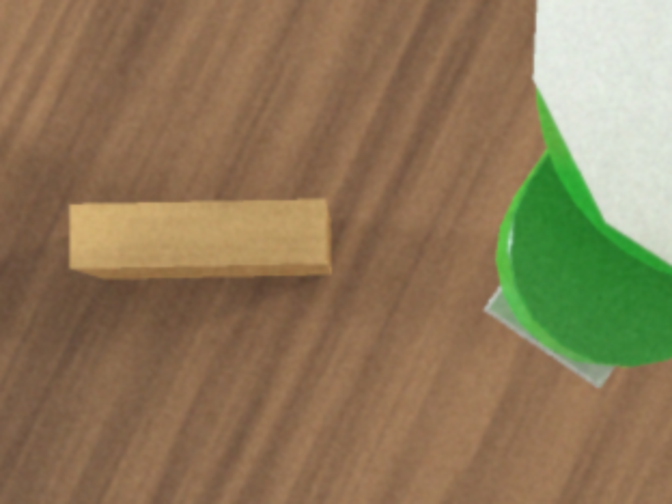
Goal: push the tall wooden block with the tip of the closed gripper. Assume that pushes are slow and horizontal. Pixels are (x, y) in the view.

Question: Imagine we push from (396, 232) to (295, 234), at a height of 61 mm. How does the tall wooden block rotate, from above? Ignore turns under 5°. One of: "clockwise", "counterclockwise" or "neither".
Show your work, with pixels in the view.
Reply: In the view, it goes mostly left.
The center of mass is at (208, 241). Projected to the push's height, it's at (200, 235).
The push's line passes through the center of mass.
Pushing left, through the center of mass, slides it with almost no turn.
Answer: neither
